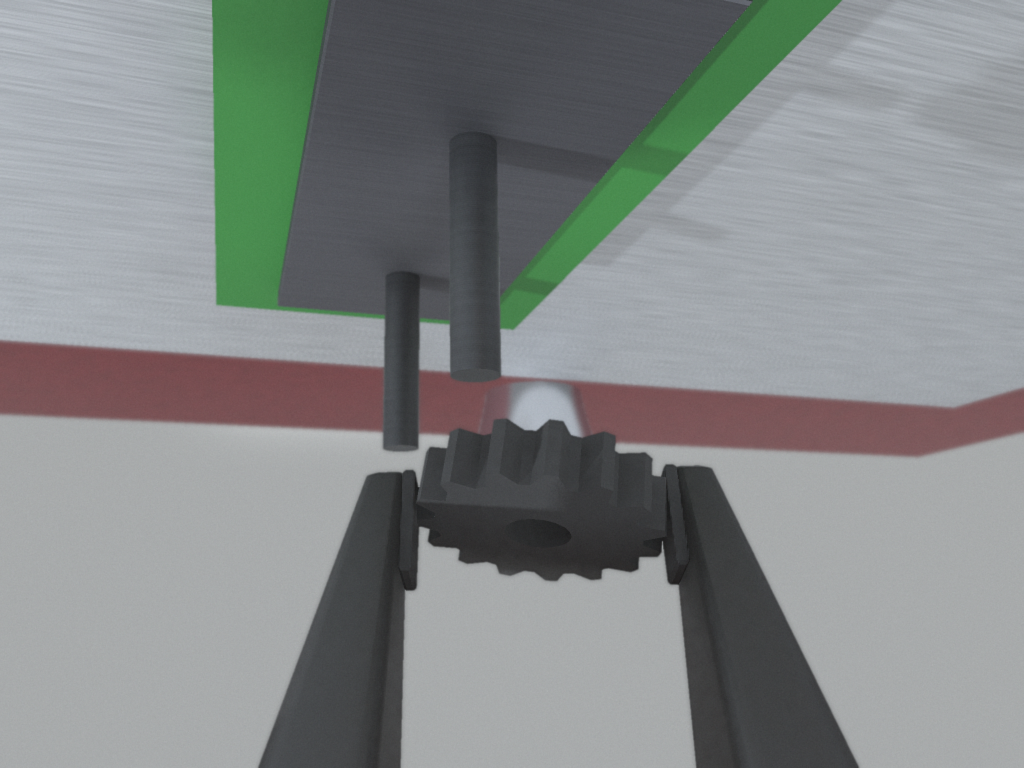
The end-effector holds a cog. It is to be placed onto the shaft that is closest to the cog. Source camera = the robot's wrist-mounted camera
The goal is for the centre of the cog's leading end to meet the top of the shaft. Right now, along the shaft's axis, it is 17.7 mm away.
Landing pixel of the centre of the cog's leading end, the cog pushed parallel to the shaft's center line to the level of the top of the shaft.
(539, 365)

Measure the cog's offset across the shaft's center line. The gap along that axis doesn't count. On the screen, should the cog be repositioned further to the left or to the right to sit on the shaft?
It should be repositioned further to the left.

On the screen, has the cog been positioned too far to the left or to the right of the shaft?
It has been positioned too far to the right.

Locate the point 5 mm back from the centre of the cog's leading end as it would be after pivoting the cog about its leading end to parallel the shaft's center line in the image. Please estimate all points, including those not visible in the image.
(544, 517)

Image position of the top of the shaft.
(475, 375)

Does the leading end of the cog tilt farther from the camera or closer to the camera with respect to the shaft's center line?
farther

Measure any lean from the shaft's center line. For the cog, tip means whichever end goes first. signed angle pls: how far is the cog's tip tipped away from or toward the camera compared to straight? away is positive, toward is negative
+19°

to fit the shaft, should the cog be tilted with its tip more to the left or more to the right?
left

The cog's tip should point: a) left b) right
a

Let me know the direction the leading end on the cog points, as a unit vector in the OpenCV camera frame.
[0.11, -0.83, 0.55]

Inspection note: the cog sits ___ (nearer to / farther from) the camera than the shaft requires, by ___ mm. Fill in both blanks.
Nearer to, 5 mm

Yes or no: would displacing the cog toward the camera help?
No

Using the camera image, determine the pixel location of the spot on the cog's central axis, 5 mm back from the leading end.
(540, 513)

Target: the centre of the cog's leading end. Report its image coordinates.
(543, 482)

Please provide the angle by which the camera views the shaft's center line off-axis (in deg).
74
